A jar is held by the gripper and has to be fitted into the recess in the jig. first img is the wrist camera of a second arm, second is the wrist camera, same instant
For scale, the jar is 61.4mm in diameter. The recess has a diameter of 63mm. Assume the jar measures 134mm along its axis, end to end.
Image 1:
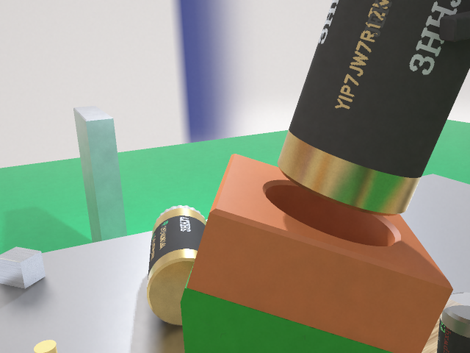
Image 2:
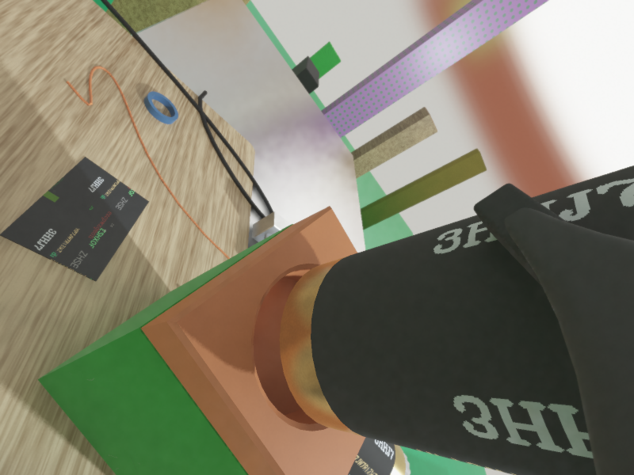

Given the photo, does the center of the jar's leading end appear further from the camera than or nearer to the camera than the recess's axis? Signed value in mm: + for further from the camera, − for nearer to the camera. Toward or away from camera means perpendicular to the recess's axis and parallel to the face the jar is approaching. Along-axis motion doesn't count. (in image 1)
0
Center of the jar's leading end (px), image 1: (339, 186)
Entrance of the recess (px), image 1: (330, 209)
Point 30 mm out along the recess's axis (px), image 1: (354, 149)
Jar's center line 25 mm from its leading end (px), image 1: (359, 135)
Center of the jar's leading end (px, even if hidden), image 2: (339, 338)
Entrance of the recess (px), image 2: (320, 339)
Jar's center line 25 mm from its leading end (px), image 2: (391, 335)
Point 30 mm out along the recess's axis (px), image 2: (375, 336)
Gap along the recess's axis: 12 mm
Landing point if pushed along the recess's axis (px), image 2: (320, 339)
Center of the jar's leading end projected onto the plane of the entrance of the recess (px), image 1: (330, 209)
